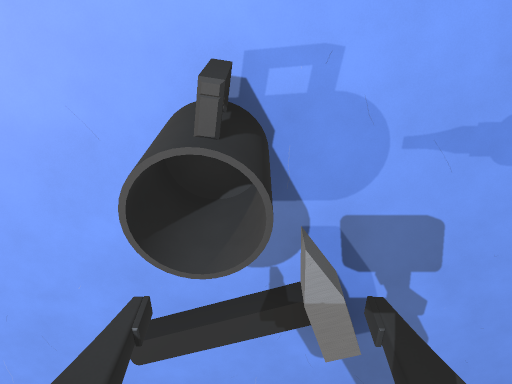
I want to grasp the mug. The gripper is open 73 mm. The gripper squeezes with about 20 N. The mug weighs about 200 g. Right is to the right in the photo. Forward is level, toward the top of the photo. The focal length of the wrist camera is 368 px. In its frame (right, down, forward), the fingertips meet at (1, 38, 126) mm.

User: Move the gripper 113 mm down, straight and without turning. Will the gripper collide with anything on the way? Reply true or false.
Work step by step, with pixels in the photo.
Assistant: Path of the gripper's tip: (258, 304) to (258, 168)
Height above the table: 144 mm to 31 mm
After 108 mm, the body of the gripper hits the mug at (273, 217).
Answer: true

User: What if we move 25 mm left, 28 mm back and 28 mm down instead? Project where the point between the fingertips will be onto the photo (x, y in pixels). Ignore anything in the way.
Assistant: (200, 303)

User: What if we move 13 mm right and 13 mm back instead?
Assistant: (293, 330)

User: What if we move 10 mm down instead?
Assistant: (258, 284)
